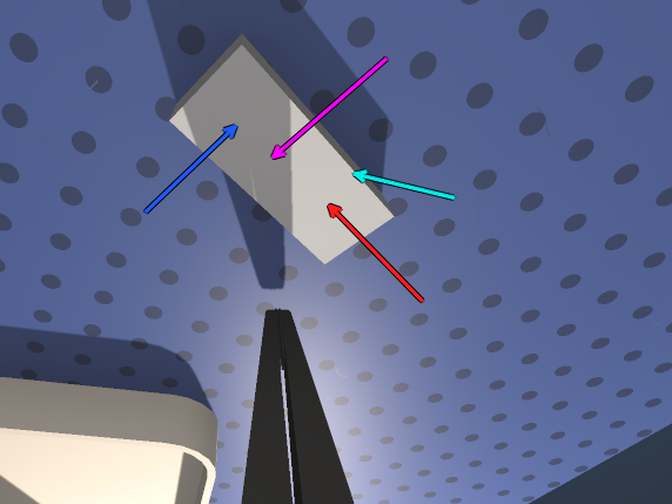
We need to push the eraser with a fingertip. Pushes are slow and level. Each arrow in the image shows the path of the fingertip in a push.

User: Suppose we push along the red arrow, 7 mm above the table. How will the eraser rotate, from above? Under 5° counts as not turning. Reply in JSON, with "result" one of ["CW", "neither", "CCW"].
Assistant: {"result": "neither"}
